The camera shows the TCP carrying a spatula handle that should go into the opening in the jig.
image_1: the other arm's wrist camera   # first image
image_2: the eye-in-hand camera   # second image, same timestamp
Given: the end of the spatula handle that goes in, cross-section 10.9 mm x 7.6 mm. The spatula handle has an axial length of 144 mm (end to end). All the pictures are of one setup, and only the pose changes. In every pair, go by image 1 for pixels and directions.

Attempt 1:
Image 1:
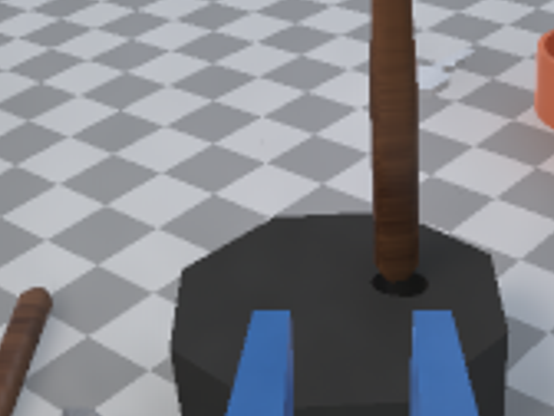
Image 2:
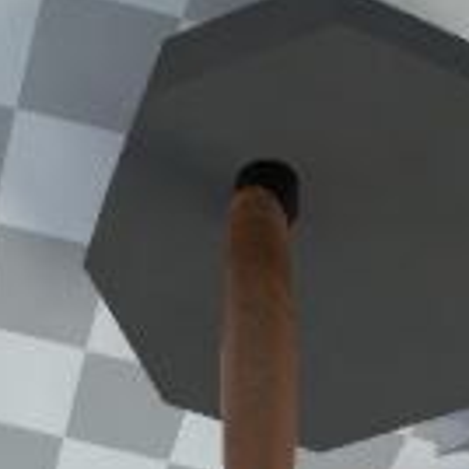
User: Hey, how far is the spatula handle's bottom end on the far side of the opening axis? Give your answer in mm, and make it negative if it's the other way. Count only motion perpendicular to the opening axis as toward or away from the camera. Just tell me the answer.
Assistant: 1.6

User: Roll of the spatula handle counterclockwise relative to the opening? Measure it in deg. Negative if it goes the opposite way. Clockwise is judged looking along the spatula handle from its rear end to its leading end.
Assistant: 29

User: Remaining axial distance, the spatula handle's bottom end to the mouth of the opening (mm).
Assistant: 1.1 mm

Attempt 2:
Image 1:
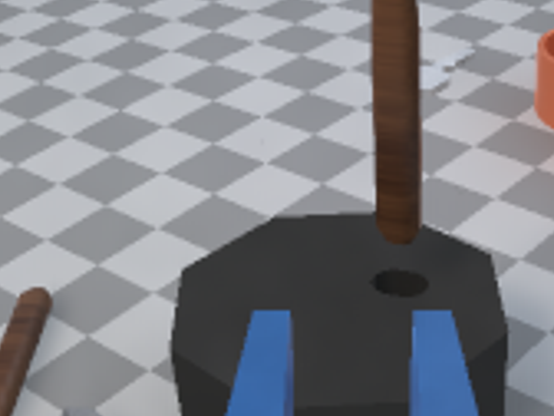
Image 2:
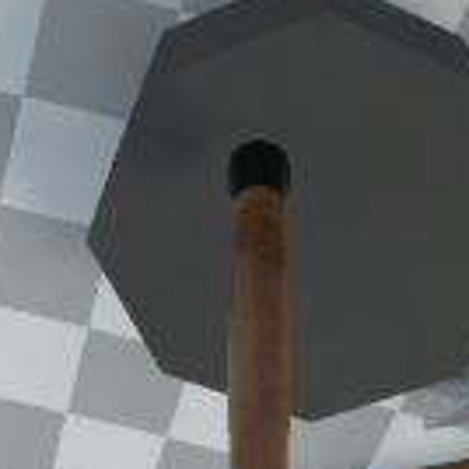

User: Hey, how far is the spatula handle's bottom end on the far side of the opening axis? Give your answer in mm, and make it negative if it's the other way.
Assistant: 0.0

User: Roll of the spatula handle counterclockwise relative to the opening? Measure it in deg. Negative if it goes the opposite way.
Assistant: 0

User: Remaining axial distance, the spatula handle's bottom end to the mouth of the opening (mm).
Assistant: 12.6 mm

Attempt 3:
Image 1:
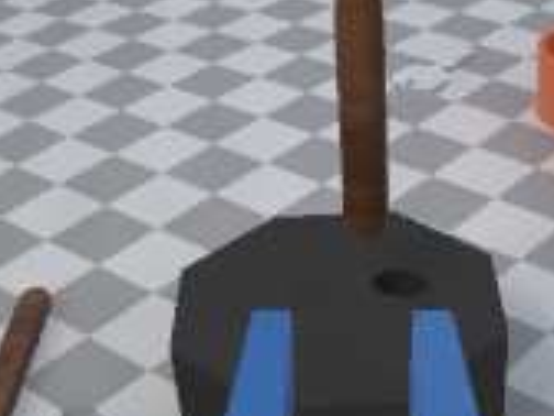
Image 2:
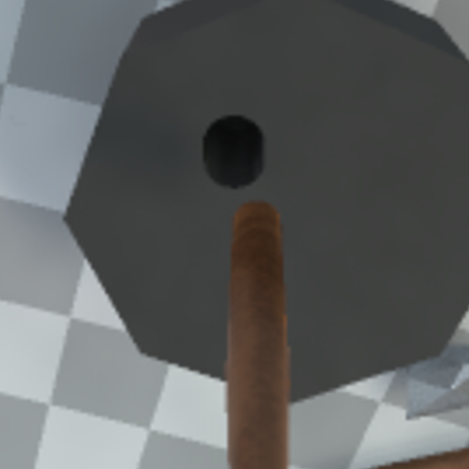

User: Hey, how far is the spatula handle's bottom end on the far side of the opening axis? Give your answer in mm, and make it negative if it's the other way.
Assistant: -1.5

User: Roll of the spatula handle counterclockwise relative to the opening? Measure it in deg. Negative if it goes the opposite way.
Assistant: 0

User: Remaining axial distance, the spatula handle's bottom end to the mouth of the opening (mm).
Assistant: 16.3 mm

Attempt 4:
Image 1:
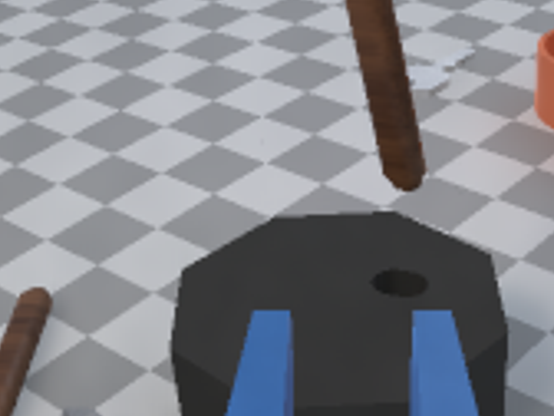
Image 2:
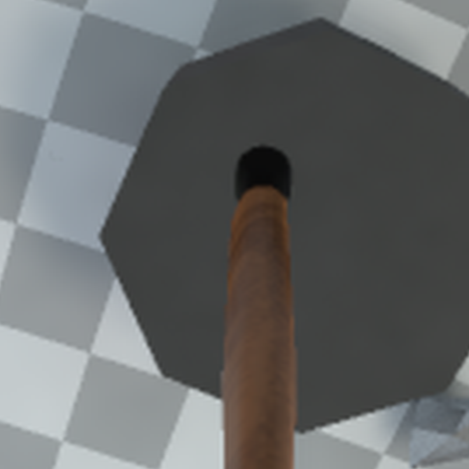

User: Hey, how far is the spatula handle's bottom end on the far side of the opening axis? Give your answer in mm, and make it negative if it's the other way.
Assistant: -0.1

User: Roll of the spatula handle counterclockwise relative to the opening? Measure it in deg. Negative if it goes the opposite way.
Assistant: -20

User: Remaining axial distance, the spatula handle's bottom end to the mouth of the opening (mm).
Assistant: 27.3 mm
